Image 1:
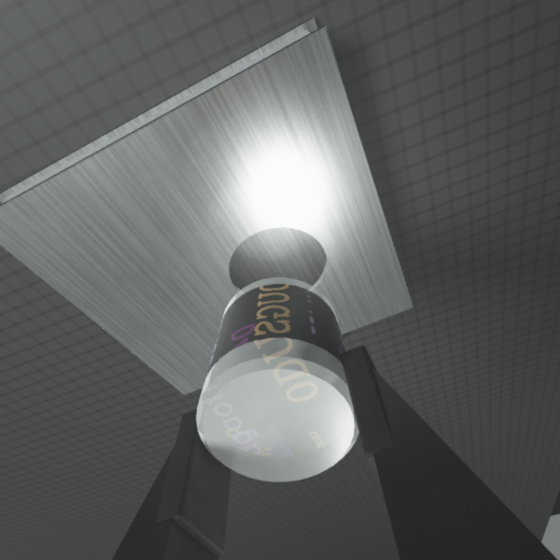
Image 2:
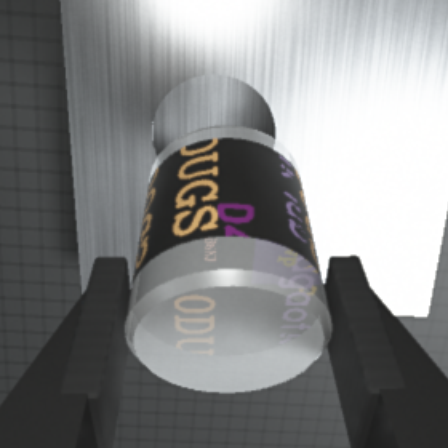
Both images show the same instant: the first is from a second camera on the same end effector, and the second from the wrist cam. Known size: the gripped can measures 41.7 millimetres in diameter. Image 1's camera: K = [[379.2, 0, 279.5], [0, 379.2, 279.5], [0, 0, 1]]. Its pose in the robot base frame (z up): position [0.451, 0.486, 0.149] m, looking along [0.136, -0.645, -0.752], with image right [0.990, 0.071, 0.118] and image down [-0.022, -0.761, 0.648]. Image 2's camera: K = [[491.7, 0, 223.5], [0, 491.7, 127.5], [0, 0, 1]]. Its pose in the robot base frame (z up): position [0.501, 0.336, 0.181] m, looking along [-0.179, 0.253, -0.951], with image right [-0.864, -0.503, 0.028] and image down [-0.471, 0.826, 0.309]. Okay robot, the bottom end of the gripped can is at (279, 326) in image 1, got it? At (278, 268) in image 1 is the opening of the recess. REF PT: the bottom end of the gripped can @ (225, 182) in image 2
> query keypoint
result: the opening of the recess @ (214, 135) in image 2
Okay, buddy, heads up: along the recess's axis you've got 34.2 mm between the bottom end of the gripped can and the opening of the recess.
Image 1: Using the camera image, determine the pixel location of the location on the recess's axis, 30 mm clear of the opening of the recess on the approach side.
(287, 318)

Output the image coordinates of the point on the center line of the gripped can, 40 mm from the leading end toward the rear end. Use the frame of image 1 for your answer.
(278, 405)

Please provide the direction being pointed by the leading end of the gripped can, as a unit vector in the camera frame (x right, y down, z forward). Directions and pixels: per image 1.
[0.01, -0.42, 0.91]

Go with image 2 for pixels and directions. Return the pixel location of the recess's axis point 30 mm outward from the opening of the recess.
(215, 169)

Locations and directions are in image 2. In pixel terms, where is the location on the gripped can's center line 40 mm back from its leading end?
(228, 308)

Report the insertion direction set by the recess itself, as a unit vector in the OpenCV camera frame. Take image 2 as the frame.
[-0.03, -0.31, 0.95]

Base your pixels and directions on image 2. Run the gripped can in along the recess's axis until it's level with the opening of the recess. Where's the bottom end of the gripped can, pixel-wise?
(222, 141)

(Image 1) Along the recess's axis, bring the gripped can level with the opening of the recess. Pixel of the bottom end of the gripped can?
(270, 268)

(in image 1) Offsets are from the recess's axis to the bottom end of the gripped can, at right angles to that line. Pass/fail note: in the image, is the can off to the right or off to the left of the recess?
Off to the left

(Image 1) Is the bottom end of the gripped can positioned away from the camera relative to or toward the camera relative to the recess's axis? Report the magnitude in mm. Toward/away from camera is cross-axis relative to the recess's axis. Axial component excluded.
toward, 1 mm

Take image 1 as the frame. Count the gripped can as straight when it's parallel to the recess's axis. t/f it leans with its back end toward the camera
true

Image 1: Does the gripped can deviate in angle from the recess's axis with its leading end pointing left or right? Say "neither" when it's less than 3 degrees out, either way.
right

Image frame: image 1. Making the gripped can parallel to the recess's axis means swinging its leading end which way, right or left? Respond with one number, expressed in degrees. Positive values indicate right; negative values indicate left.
-5

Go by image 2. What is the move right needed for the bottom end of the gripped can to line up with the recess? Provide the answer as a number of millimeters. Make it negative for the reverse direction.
-3

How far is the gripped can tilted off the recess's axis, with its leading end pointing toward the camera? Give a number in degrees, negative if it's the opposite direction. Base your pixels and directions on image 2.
17
